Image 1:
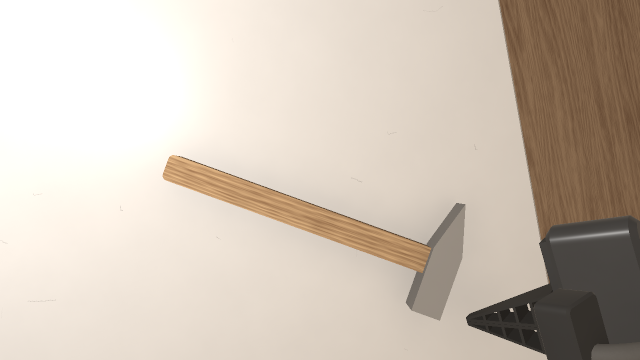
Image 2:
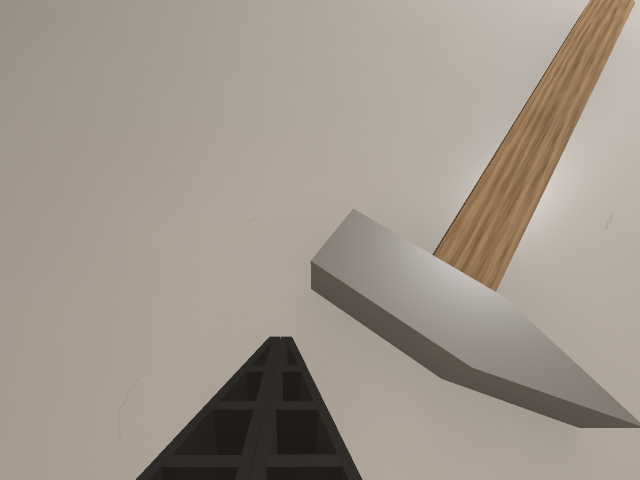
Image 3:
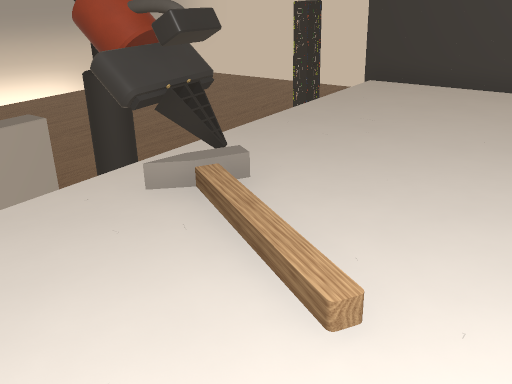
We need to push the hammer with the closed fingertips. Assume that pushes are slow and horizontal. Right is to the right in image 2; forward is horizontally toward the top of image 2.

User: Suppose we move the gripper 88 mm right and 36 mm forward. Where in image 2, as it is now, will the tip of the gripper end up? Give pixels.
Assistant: (525, 248)

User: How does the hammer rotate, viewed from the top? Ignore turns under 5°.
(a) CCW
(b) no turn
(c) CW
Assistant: b

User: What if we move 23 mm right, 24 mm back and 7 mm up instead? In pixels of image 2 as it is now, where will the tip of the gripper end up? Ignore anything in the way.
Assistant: (359, 438)

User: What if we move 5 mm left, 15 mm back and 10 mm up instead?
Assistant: (257, 399)

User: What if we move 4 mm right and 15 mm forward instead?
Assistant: (294, 302)

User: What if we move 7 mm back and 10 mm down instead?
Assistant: (282, 375)
